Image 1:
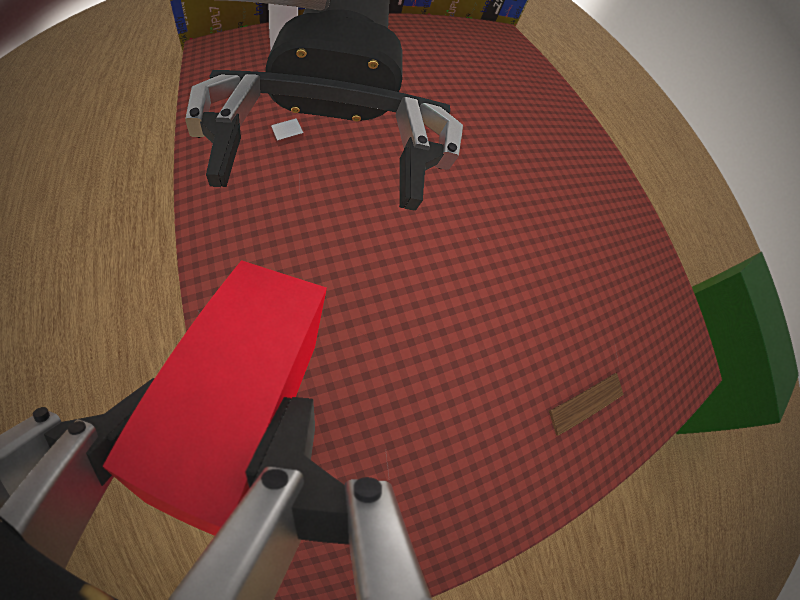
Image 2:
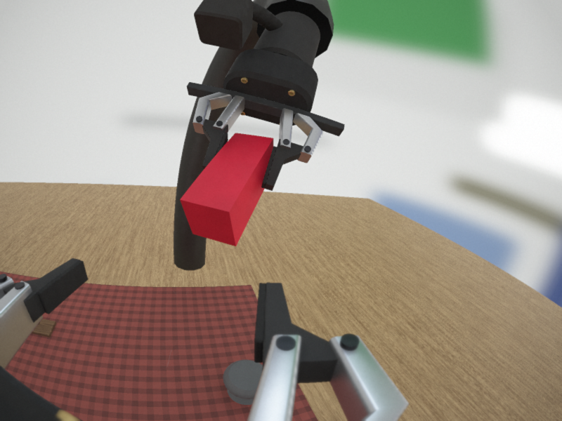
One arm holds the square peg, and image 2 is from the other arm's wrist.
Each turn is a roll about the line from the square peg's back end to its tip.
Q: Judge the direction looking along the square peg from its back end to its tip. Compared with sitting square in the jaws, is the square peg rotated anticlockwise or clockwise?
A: Clockwise
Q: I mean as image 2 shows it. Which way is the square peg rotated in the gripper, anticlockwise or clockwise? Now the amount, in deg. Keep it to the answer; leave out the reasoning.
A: 14° anticlockwise
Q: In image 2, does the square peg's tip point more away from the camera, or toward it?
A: Toward
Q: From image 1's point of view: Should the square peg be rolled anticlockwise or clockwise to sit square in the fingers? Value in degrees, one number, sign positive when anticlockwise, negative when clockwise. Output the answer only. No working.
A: +14
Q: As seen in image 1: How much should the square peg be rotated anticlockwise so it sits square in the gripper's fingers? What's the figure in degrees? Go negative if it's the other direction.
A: +14
